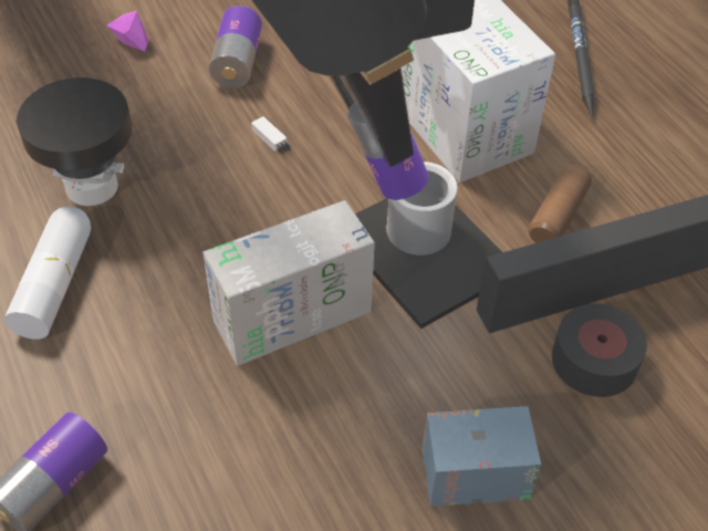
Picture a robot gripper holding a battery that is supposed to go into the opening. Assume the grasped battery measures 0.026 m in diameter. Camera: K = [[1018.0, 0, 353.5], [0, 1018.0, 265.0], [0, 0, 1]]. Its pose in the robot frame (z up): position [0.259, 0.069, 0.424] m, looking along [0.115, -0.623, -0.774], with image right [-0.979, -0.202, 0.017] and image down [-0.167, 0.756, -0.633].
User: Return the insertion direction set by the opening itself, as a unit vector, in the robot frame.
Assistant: [0.00, 0.00, -1.00]
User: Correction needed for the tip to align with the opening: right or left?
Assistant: right
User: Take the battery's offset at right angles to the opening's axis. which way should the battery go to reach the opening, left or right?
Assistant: right
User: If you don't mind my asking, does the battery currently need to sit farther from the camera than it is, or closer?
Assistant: farther
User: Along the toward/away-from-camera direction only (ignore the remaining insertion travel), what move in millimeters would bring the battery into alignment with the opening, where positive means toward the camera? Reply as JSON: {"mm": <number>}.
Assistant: {"mm": -5}
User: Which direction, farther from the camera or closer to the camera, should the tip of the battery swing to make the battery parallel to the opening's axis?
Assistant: farther
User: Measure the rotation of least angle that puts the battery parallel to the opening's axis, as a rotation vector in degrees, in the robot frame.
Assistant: [-4, -23, 0]
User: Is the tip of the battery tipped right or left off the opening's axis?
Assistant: right
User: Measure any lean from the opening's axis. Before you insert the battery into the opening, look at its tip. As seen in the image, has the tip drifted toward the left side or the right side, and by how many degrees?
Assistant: The right side, 23 degrees
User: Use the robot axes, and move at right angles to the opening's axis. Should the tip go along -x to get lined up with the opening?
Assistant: yes
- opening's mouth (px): (423, 185)
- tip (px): (405, 183)
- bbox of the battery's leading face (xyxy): [381, 166, 429, 200]
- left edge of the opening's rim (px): (398, 183)
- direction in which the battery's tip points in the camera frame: [0.36, 0.69, 0.63]
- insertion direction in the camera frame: [-0.02, 0.63, 0.77]
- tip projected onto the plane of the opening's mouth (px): (404, 190)
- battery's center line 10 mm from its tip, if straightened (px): (406, 169)
